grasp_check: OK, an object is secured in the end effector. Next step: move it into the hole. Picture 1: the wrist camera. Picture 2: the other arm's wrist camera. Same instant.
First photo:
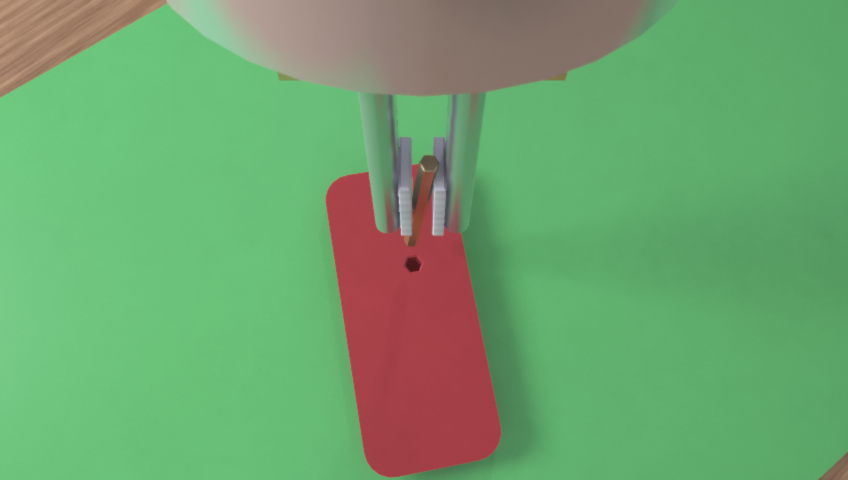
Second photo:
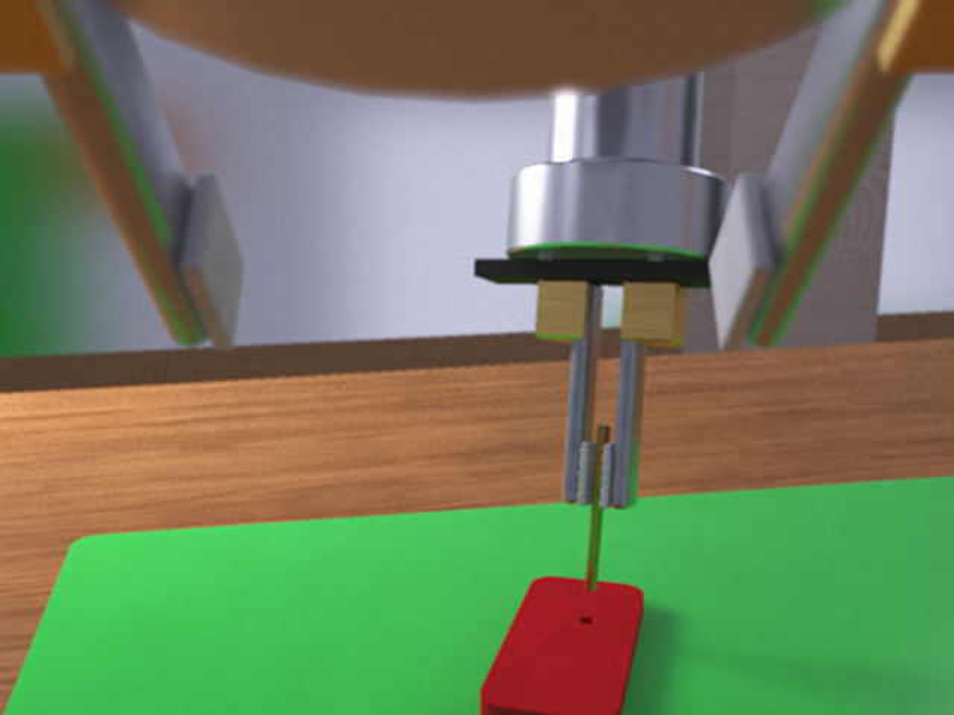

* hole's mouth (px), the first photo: [413, 264]
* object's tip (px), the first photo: [411, 240]
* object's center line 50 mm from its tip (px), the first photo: [427, 170]
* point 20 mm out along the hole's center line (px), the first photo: [416, 248]
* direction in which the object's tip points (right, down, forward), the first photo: [-0.08, 0.28, 0.95]
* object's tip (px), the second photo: [590, 589]
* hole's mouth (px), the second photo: [587, 620]
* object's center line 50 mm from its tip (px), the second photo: [603, 435]
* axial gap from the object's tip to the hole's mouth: 8.0 mm
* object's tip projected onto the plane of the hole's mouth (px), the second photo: [589, 612]
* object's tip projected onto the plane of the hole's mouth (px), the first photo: [410, 247]
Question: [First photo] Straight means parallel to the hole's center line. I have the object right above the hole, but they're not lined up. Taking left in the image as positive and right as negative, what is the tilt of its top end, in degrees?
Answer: -2°
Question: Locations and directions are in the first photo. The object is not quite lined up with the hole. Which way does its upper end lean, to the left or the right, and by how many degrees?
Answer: To the right, 2°
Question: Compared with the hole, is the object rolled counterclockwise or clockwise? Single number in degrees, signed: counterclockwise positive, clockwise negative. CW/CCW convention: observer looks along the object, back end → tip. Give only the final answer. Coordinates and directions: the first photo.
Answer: -11
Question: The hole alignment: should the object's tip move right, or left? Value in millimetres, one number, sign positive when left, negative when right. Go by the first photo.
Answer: -1.0
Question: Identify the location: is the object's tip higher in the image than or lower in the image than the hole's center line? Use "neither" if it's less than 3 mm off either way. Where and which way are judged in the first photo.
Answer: higher
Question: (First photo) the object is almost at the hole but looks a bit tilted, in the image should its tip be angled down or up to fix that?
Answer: its tip should be angled up.
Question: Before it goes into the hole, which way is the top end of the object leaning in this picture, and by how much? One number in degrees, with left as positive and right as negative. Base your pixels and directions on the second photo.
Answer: -3°
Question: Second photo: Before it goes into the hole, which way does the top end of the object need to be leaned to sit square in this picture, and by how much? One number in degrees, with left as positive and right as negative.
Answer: 3°
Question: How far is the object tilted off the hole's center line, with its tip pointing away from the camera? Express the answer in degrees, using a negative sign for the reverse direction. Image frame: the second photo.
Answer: -2
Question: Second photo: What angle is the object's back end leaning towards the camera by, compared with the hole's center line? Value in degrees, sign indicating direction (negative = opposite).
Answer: -2
